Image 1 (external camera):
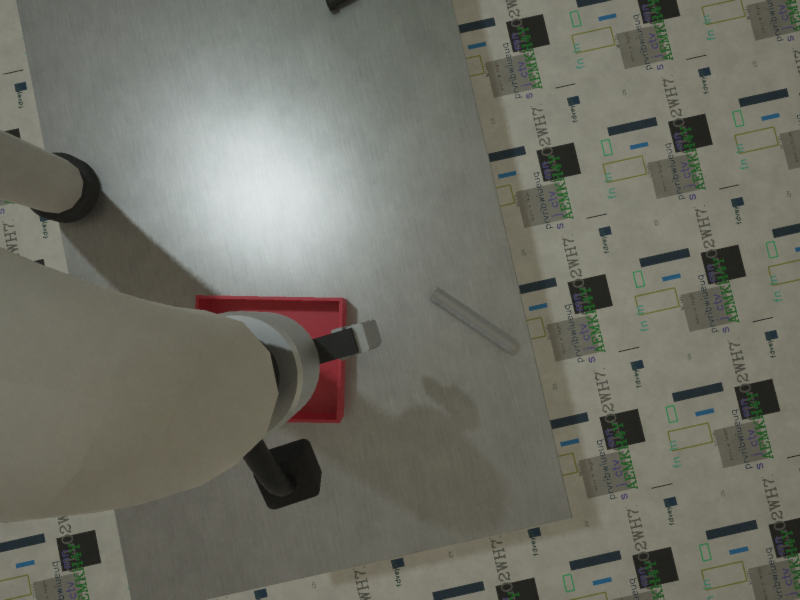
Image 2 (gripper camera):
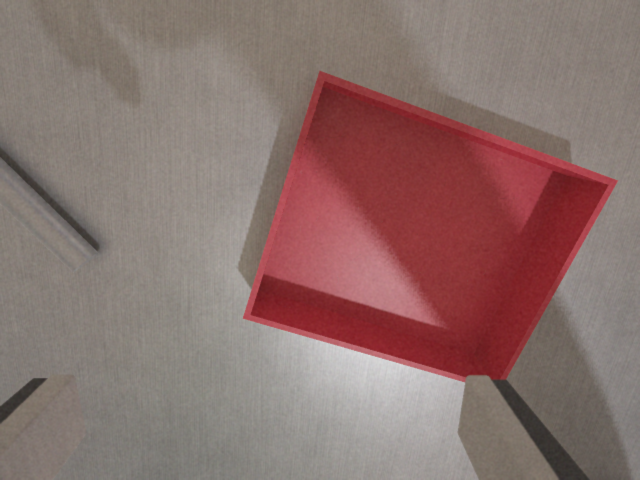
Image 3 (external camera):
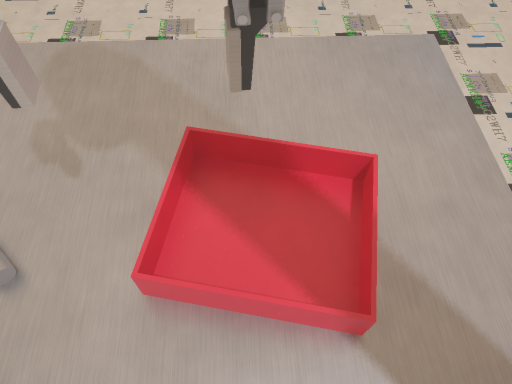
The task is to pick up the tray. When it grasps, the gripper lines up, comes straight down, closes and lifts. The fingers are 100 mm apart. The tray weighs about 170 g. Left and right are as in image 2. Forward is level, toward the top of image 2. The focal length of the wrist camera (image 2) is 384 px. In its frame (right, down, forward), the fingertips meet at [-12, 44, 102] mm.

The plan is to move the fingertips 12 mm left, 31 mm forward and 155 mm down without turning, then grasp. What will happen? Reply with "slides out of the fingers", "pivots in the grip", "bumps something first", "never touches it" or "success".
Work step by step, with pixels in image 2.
Open fingertips: [196, 187] and [356, 189]
Their height above the table: 22 mm
Way in: clear.
The fingers overlap it by 19 mm from their tips.
Width at the pads: 9 mm
Once gripped, the pads press on it head-on.
Weight: about 170 g
Center of mass: [410, 239], 90 mm horizontally from the middle of where it's gripped
The pads can hold that.
Answer: success

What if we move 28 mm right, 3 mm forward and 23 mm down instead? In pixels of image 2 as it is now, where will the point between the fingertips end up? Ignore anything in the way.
[366, 345]

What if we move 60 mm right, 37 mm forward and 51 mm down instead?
[448, 220]

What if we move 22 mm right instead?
[354, 403]

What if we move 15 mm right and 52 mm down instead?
[324, 310]

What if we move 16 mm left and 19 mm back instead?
[219, 461]

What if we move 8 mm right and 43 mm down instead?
[305, 323]
